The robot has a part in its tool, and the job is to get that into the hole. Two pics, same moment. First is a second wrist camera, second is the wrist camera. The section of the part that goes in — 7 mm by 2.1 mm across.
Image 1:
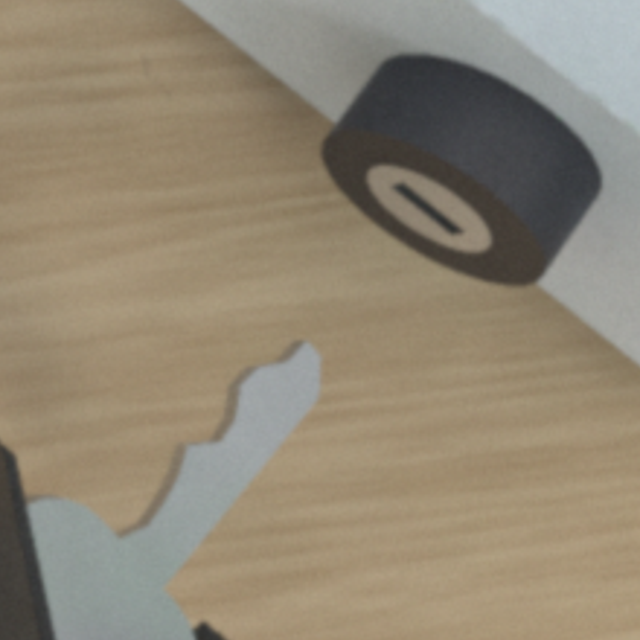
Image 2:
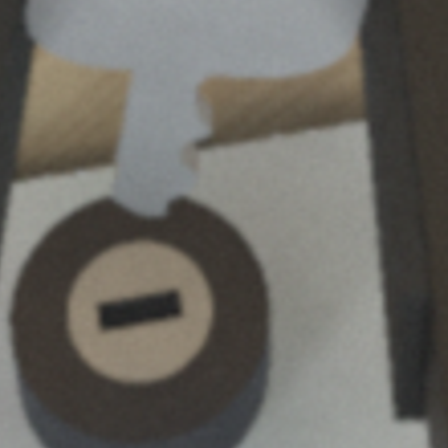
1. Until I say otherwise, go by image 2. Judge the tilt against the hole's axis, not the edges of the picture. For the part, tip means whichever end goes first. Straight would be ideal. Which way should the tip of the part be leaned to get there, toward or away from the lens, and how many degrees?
Toward the lens, 7°
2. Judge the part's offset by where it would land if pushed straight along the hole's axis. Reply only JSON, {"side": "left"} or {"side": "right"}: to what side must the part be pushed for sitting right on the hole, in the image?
{"side": "left"}
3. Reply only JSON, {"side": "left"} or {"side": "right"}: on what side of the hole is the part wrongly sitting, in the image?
{"side": "right"}
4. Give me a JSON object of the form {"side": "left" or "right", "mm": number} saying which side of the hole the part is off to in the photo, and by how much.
{"side": "right", "mm": 1.7}
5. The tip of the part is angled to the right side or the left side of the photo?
It is angled to the left side.
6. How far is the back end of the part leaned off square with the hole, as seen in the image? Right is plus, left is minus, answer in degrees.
6°
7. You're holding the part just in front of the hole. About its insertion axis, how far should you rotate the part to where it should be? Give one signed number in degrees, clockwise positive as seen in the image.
-11°
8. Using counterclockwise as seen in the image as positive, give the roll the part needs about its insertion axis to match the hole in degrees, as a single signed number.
11
